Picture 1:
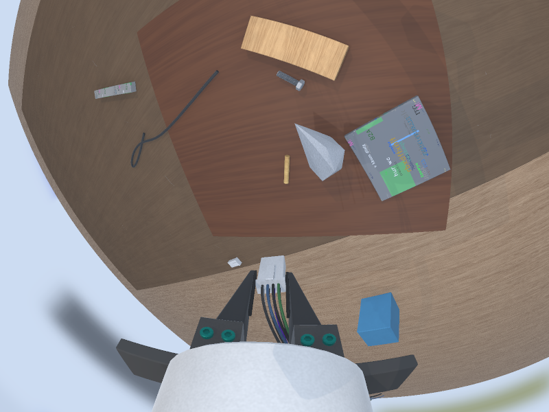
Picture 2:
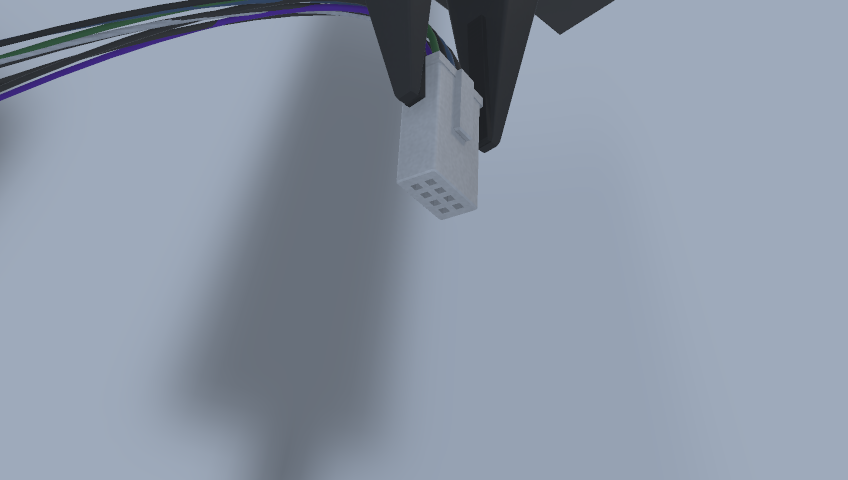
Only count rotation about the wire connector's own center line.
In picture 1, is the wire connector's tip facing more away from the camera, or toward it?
Away

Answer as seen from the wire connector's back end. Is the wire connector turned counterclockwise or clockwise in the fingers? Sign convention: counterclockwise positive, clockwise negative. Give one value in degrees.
11.6
